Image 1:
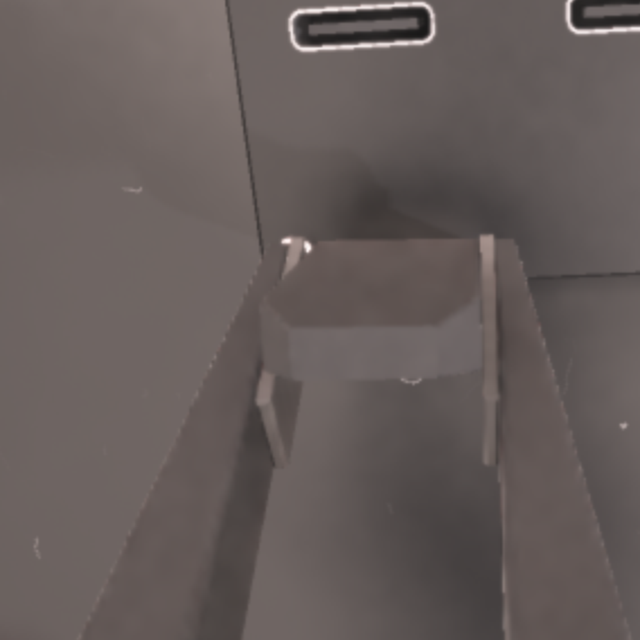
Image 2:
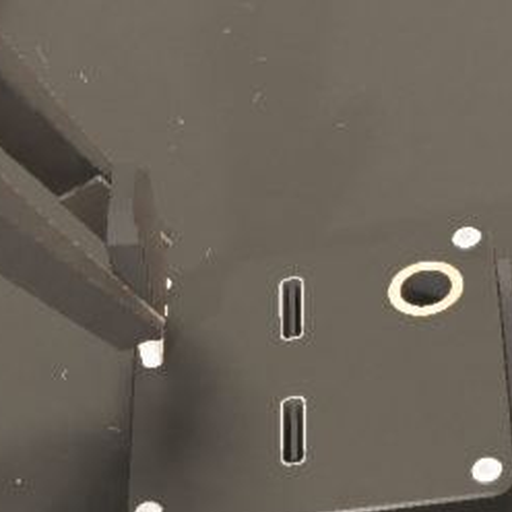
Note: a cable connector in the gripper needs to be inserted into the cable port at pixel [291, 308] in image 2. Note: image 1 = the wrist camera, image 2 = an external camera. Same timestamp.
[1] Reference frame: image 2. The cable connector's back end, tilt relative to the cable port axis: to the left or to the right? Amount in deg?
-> 4° right

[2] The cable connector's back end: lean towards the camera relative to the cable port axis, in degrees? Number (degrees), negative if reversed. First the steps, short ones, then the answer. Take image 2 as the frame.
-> If it were straight, the cable connector would be seen about 46° from end-on
It's seen about 42° from end-on
Its back end leans 46 - 42 = 4° nearer to the camera, so its leading end points further from the camera
Answer: 4
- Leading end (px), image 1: (405, 253)
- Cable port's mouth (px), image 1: (361, 26)
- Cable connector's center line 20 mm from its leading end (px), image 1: (392, 285)
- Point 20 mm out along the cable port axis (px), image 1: (331, 35)
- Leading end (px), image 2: (155, 335)
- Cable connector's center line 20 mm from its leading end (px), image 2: (142, 276)
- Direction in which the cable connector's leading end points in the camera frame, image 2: [0.18, 0.57, 0.80]
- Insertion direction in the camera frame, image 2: [0.26, 0.61, 0.75]
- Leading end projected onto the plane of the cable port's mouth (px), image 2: (155, 338)
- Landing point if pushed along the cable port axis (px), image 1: (405, 252)

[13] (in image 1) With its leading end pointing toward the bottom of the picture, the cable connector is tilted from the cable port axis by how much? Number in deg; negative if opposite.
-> 5
